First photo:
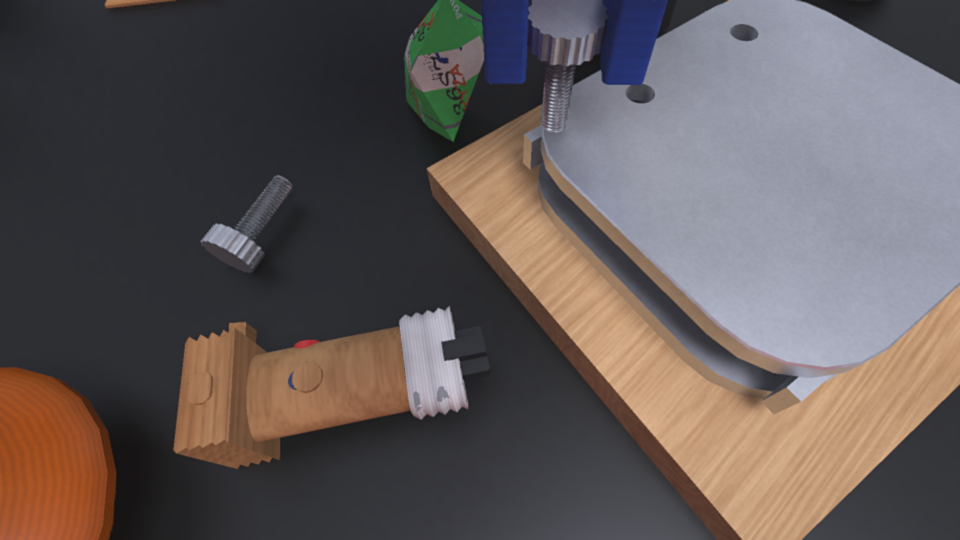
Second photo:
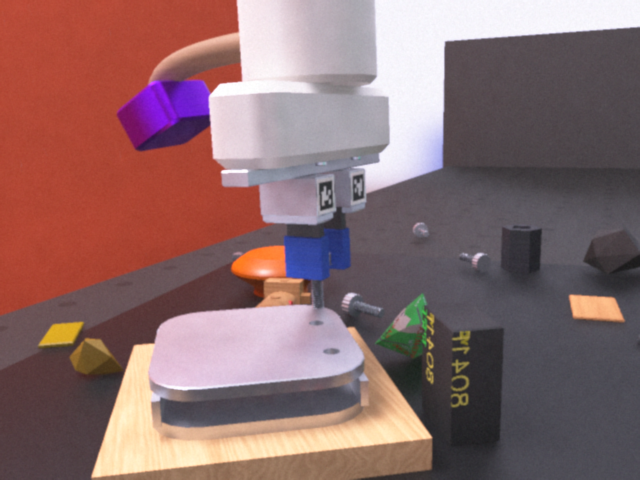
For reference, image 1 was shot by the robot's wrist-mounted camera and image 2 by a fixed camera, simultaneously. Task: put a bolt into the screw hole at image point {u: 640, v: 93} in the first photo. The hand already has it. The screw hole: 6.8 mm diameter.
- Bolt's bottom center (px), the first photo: [553, 123]
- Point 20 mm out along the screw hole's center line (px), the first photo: [663, 11]
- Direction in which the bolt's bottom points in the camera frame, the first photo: [0.04, 0.47, 0.88]
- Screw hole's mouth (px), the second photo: [316, 323]
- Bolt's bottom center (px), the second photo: [318, 307]
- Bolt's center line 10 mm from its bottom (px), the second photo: [317, 287]
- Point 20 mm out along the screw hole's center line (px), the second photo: [315, 279]
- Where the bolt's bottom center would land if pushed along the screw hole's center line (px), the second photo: [318, 307]
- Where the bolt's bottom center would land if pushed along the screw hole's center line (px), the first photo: [553, 124]
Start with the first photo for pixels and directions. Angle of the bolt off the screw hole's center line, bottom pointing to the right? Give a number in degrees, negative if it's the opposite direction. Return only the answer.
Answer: -1
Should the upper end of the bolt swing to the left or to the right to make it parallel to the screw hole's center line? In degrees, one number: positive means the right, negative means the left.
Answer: -1
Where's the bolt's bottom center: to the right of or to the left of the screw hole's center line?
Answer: Left
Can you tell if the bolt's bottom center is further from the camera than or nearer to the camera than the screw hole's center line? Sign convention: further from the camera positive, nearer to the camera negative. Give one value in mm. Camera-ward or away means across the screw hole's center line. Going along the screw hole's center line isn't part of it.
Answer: -13.7
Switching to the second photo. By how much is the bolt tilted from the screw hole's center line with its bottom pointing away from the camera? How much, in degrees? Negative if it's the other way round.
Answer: 1
